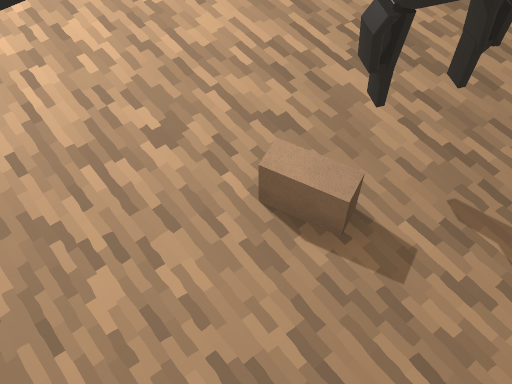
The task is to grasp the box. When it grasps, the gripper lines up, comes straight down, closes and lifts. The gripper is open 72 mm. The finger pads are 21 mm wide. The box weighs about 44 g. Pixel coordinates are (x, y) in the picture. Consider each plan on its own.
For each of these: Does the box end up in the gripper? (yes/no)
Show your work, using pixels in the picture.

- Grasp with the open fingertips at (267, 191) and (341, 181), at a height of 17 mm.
Way in: a finger hits the box at (265, 156).
Answer: no

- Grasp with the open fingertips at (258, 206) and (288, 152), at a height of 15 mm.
Way in: clear.
The fingers overlap it by 43 mm from their tips.
Width at the pads: 36 mm
Once gripped, the pads press on it head-on.
Weight: about 44 g
Center of mass: (308, 187), 39 mm horizontally from the middle of where it's gripped
The pads can hold that.
Answer: yes

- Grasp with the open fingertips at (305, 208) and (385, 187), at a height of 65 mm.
Way in: clear.
Between the pads: nothing. They close 7 mm short of it.
Answer: no
